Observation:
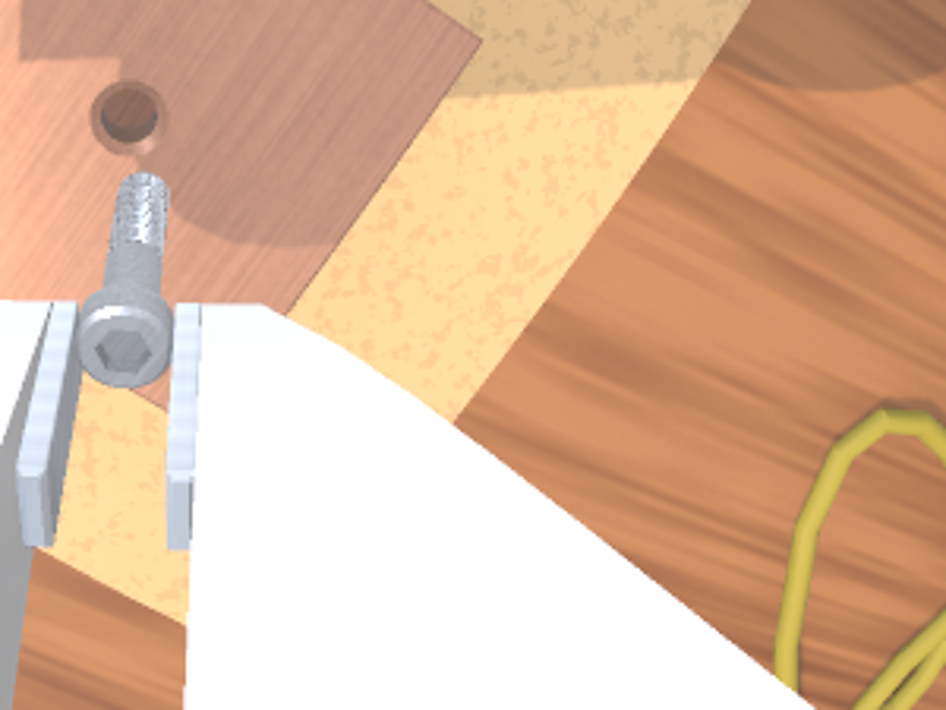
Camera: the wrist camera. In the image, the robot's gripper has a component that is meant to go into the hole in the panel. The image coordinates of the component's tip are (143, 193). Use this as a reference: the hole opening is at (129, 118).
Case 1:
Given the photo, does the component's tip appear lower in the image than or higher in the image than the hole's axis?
Lower
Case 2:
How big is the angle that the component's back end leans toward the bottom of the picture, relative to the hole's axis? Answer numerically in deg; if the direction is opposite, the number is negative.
10
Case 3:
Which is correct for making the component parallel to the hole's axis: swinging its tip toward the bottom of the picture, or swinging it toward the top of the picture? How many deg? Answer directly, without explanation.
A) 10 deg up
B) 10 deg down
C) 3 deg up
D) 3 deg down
B
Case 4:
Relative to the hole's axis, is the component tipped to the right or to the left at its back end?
Left
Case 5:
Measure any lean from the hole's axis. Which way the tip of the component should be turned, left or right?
It should be turned to the left.
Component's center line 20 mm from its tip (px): (125, 331)
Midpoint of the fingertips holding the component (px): (128, 337)
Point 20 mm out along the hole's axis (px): (132, 186)
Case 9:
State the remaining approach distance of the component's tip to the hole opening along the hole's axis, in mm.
Hard to tell when looking along the axis: probably 1 to 13 mm. A side view would help.
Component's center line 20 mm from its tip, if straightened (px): (150, 284)
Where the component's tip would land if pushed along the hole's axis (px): (141, 166)
